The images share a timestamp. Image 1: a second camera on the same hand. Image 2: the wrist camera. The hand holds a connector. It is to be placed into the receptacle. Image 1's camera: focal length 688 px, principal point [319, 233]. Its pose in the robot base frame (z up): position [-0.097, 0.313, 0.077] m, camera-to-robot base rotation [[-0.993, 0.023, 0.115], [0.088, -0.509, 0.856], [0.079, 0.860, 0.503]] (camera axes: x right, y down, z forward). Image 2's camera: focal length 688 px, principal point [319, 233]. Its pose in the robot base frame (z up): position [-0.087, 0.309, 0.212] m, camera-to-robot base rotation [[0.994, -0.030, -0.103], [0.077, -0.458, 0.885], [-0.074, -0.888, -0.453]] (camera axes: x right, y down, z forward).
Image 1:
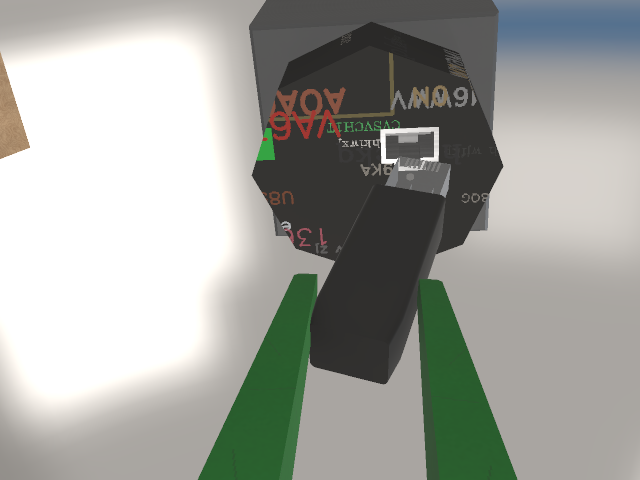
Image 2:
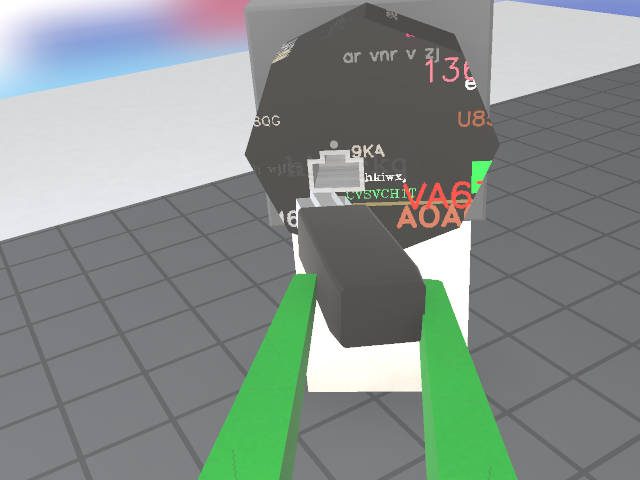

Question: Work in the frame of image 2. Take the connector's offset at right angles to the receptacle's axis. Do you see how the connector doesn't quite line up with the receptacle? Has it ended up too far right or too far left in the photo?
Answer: It's ended up too far left.
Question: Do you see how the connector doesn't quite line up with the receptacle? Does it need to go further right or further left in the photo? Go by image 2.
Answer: It needs to go further right.
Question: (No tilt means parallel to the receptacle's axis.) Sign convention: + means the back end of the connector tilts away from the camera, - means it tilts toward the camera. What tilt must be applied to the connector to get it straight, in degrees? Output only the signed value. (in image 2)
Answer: +11
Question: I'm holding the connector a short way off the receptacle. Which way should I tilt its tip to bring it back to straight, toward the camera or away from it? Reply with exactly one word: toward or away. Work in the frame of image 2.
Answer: toward
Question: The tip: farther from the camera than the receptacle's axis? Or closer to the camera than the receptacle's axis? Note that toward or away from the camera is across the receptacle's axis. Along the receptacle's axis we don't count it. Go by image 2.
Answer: Farther
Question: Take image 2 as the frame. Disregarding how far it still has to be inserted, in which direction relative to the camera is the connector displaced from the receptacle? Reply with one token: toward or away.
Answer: away
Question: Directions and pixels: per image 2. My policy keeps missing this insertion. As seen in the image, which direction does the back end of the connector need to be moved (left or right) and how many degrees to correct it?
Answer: Left, 13 degrees
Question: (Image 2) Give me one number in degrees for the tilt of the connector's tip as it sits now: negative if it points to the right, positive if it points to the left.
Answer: +13°
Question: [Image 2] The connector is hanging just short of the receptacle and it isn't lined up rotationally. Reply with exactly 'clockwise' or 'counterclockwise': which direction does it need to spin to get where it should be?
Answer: counterclockwise
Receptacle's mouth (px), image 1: [409, 145]
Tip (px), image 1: [423, 172]
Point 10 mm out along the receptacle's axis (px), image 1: [411, 162]
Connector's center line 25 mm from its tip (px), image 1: [395, 239]
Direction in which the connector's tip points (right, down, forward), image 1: [0.33, -0.60, 0.73]
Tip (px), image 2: [320, 210]
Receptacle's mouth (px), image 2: [336, 175]
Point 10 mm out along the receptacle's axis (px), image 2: [333, 191]
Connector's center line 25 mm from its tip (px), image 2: [342, 247]
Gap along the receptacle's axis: 18 mm
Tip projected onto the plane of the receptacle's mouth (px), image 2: [326, 180]
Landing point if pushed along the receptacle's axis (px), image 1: [420, 140]
